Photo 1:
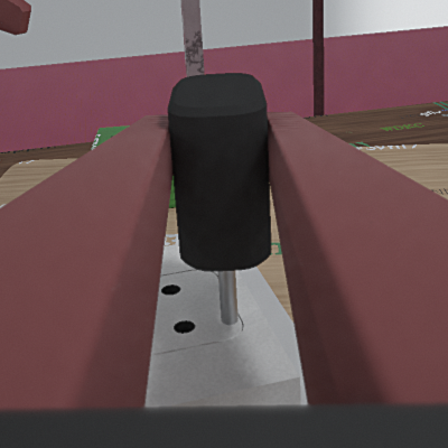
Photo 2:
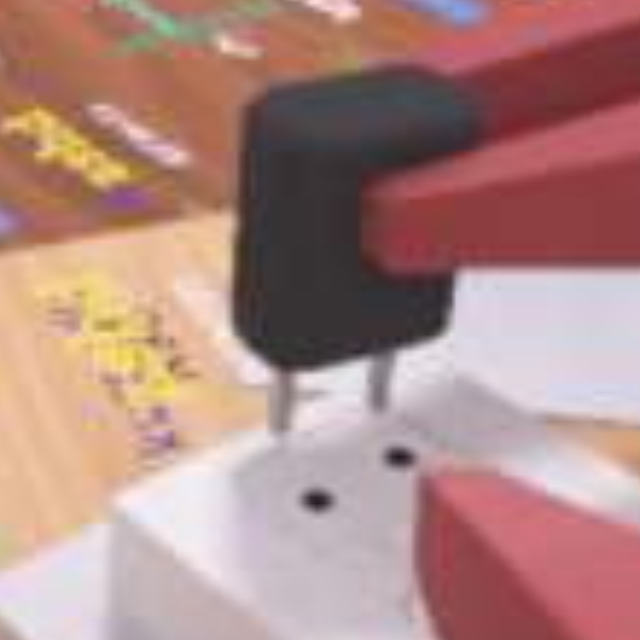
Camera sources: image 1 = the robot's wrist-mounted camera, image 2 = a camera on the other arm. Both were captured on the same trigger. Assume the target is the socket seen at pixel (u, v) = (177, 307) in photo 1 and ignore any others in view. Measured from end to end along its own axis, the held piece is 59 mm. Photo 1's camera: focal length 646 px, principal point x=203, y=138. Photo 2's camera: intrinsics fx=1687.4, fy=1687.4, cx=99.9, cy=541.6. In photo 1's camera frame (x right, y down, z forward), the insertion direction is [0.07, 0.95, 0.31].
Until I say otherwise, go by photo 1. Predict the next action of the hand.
Roll the held piece 14.4° counterclockwise, as seen from its rear end. Shift the held piece 14.1 mm left and 2.4 mm farther from the camera. Then push it straight in.
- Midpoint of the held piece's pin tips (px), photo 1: x=228, y=300
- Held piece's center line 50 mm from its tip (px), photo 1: x=218, y=123
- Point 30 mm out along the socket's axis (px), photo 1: x=168, y=206
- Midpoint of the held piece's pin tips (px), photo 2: x=327, y=419
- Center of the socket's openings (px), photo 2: x=359, y=479
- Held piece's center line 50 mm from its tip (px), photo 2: x=358, y=154
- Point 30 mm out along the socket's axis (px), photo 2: x=380, y=327
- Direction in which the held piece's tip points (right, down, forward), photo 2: [-0.01, 0.77, 0.64]
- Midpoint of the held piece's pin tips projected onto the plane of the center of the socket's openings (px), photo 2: x=326, y=430
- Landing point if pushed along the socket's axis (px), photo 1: x=229, y=308
